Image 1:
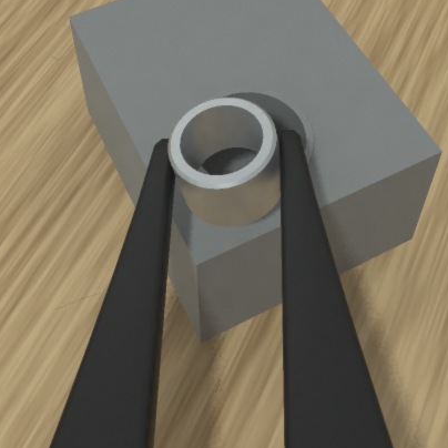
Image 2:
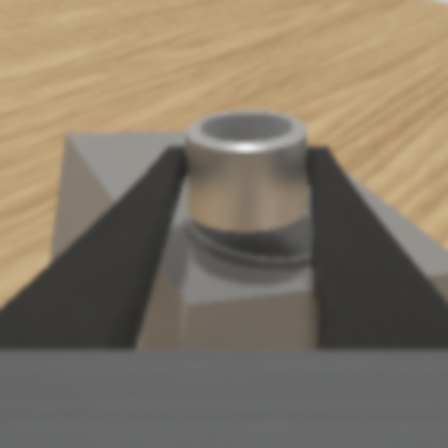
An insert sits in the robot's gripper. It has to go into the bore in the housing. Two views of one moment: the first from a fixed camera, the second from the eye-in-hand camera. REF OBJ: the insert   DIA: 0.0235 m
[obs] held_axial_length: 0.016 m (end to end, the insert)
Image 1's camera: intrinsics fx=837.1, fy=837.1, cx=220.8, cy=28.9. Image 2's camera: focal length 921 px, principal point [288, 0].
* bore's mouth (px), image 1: [248, 137]
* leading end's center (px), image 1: [233, 180]
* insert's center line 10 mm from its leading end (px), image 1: [226, 155]
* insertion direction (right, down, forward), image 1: [0.00, 0.67, 0.74]
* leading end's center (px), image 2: [247, 206]
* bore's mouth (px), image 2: [258, 225]
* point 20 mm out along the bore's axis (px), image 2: [273, 140]
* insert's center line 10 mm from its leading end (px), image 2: [247, 157]
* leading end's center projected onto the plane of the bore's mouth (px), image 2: [237, 266]
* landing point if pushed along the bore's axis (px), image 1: [232, 209]
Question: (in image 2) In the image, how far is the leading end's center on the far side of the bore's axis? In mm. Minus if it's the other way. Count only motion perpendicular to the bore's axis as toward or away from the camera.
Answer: -21
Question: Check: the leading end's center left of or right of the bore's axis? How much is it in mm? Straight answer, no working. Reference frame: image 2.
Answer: 3 mm left
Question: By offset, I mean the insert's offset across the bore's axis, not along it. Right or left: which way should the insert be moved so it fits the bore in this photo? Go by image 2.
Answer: right
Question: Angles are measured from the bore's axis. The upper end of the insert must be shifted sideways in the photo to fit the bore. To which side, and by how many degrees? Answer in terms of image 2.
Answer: Right, 10°
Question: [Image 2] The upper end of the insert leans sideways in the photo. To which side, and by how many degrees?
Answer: Left, 10°
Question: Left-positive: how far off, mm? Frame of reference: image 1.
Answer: 3 mm
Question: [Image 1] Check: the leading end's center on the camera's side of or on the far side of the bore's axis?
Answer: camera's side
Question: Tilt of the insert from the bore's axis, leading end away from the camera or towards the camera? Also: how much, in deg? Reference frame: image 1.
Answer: 1° towards
